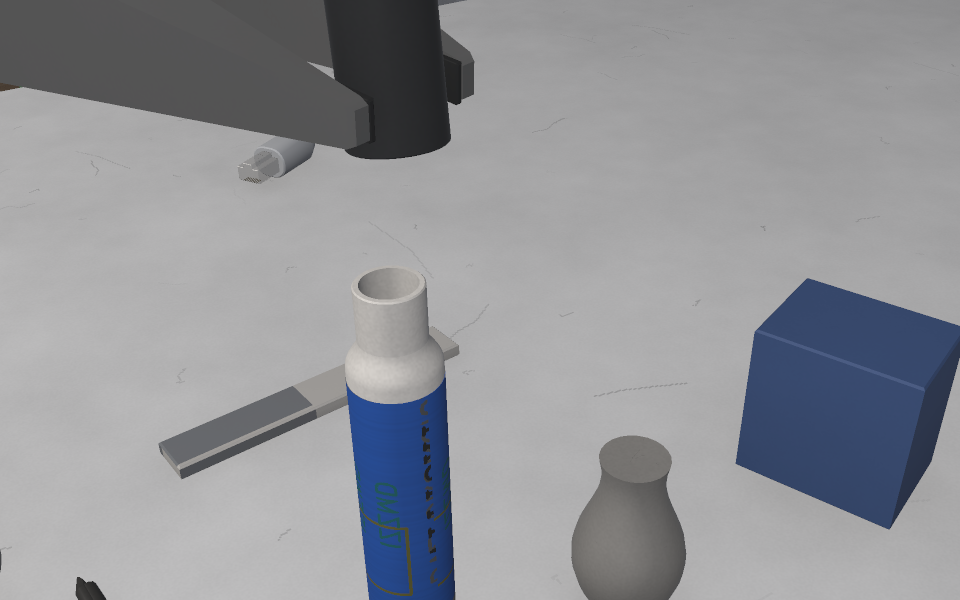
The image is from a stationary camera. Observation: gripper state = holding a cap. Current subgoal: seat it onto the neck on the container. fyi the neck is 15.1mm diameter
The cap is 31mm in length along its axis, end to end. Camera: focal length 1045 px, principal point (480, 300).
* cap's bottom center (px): (398, 144)
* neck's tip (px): (388, 283)
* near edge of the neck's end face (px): (389, 303)
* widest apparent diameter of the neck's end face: 75 px
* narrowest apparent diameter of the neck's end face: 38 px
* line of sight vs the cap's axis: 75°
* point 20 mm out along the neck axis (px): (381, 193)
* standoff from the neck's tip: 31 mm
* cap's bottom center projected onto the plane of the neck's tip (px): (407, 291)
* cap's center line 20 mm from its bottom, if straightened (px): (391, 36)
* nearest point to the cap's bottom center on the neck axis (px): (377, 137)
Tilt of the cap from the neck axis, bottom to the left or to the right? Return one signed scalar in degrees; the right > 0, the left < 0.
3
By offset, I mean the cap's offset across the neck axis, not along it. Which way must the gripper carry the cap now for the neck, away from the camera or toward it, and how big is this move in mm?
Away from the camera, 4 mm.
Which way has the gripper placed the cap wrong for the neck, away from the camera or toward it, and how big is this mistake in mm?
Toward the camera, 4 mm.
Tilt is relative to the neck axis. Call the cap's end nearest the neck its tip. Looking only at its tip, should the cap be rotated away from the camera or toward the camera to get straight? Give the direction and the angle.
Away from the camera, 9°
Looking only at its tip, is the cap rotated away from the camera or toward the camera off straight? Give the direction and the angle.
Toward the camera, 9°
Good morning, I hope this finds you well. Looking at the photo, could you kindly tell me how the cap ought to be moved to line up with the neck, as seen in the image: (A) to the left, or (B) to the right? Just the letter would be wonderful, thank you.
A
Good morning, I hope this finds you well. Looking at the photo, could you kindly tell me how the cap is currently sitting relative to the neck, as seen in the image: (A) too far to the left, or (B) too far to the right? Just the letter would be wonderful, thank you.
B
